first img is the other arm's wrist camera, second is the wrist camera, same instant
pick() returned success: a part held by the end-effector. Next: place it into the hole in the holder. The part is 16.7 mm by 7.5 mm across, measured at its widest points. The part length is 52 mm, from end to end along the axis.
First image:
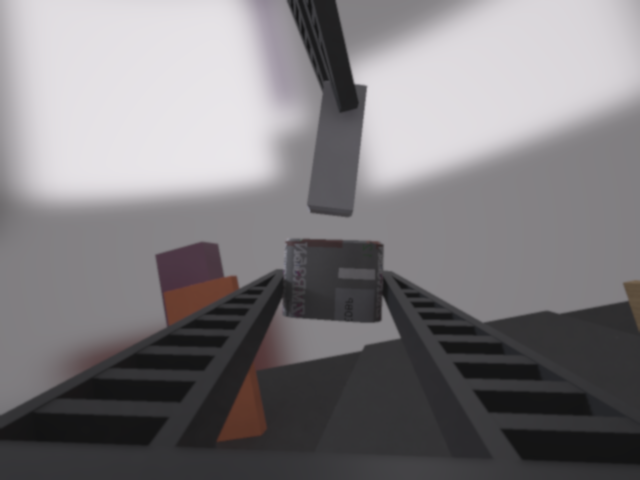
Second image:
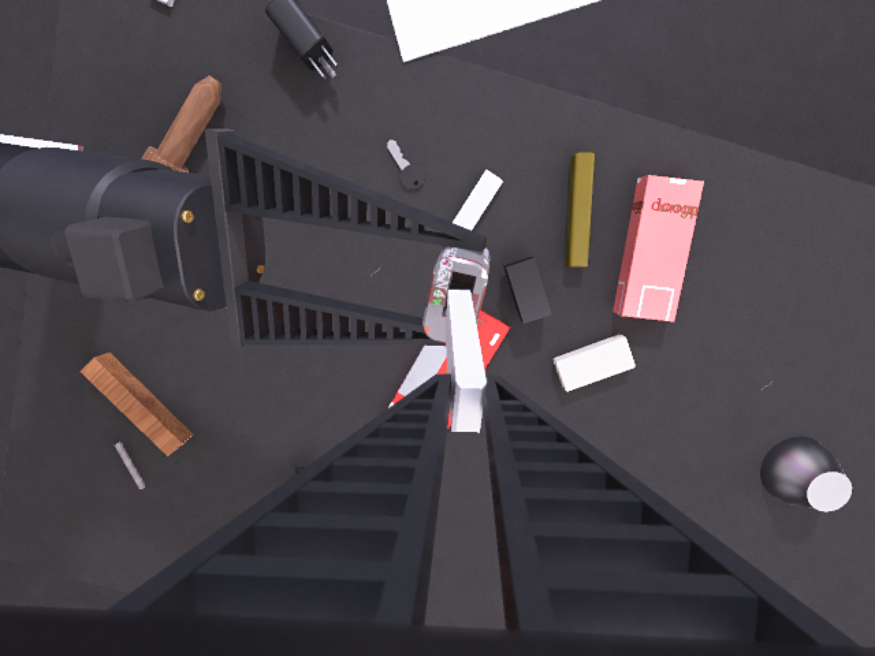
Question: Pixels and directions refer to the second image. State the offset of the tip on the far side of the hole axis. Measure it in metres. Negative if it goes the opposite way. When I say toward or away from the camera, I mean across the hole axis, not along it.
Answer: 0.0008
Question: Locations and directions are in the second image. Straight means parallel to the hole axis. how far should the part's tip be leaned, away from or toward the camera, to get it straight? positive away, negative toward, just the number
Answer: +4°
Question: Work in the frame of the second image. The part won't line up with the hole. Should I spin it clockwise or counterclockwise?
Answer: Spin it 8° clockwise.
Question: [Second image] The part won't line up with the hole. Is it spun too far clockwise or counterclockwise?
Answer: It's spun 8° too far counterclockwise.
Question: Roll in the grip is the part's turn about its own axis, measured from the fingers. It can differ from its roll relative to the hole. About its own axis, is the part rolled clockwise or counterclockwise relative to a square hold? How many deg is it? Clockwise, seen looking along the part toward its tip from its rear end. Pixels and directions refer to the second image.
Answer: clockwise, 5°
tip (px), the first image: (329,213)
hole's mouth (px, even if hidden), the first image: (326,240)
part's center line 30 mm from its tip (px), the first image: (339,138)
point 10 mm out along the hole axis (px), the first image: (327,213)
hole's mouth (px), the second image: (458,296)
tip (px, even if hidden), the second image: (457,310)
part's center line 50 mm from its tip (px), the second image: (468,404)
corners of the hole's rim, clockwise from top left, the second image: (451,270), (476,276), (465,321), (441,316)
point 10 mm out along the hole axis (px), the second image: (456,307)
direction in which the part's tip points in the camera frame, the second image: [-0.02, -0.52, 0.85]
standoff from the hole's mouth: 0.0100 m
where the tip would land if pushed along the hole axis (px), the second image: (459,299)
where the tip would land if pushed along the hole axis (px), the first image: (328,240)
